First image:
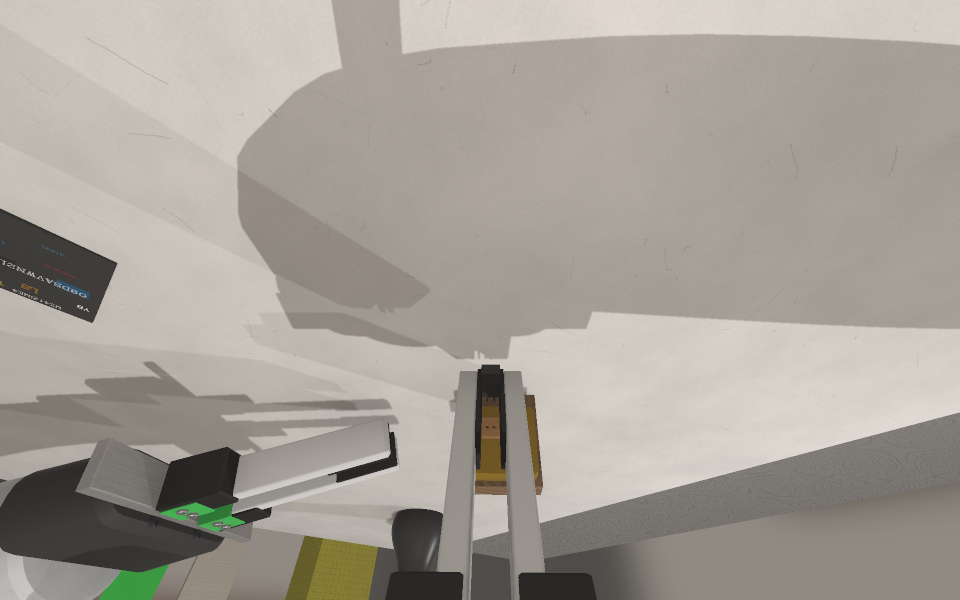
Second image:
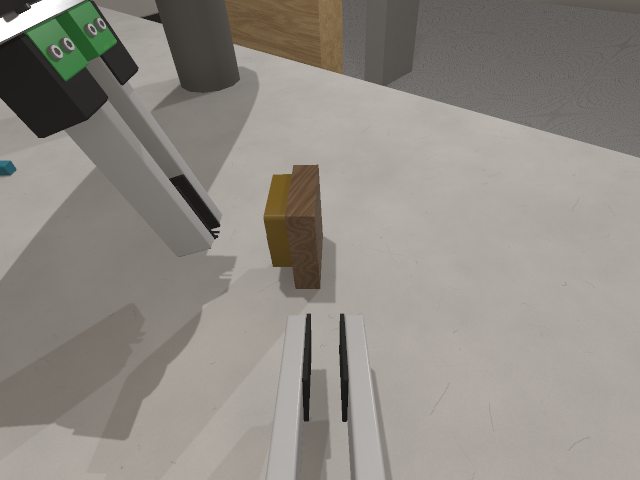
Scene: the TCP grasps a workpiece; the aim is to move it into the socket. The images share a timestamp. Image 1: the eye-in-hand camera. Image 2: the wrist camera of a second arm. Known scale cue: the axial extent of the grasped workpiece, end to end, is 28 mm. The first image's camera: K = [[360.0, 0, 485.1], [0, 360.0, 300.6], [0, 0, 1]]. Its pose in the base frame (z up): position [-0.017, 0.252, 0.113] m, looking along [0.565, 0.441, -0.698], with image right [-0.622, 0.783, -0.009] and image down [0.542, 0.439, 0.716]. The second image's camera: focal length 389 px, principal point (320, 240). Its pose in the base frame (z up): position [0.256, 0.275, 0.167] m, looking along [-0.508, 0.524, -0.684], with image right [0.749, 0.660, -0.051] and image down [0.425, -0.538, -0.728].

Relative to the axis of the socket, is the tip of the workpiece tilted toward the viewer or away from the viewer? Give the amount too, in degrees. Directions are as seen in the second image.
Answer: Can't tell exactly from this view: probably between 25 degrees toward and 4 degrees away. A closer look or another angle would help.
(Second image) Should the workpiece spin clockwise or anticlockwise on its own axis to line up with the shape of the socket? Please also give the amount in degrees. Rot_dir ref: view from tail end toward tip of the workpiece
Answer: Hard to tell from this view: probably between 16 degrees clockwise and 12 degrees anticlockwise. A closer look or another angle would help.
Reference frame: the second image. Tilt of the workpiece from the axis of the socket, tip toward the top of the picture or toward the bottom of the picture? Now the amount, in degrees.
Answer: Can't tell exactly from this view: probably between 23 degrees up and 6 degrees down. I'd look again from closer, or from another side.
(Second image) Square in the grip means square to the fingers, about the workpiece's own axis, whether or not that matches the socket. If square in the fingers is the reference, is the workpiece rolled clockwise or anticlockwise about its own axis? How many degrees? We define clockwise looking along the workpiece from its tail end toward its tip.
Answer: Hard to tell from this view: somewhere between 15 degrees clockwise and 14 degrees anticlockwise. I'd look again from closer, or from another side.
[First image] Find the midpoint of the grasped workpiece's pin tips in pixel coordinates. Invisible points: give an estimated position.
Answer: (490, 401)
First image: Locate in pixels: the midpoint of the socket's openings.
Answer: (490, 426)
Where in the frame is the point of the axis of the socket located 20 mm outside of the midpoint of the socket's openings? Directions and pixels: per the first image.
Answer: (490, 408)
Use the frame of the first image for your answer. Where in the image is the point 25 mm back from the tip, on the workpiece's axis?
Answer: (490, 372)
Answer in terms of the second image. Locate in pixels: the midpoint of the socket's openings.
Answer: (269, 233)
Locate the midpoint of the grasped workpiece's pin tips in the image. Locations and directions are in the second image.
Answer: (218, 234)
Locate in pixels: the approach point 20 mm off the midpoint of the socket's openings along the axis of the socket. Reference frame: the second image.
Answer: (233, 234)
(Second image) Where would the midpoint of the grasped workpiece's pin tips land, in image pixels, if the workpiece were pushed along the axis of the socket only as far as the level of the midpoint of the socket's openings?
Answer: (269, 233)
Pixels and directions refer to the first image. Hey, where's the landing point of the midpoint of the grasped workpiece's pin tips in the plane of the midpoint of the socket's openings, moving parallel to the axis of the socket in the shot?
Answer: (490, 426)
